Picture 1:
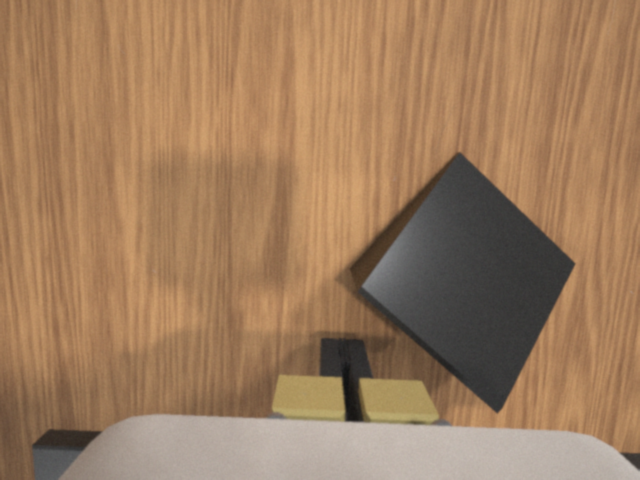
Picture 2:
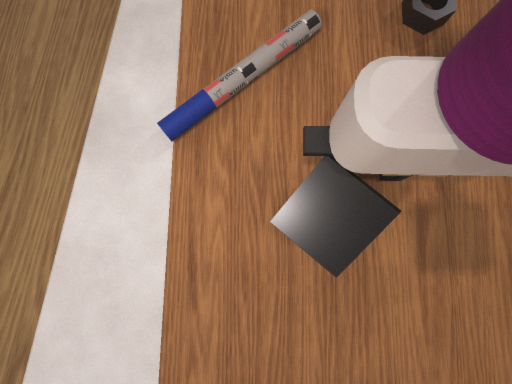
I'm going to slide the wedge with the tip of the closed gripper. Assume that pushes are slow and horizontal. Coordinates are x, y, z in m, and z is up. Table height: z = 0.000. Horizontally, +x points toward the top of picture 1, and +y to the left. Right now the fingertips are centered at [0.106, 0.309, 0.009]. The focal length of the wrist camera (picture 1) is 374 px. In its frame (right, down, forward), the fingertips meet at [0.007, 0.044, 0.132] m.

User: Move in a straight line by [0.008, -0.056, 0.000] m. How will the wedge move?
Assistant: It slides, and turns counterclockwise by about 35° (seen from above).
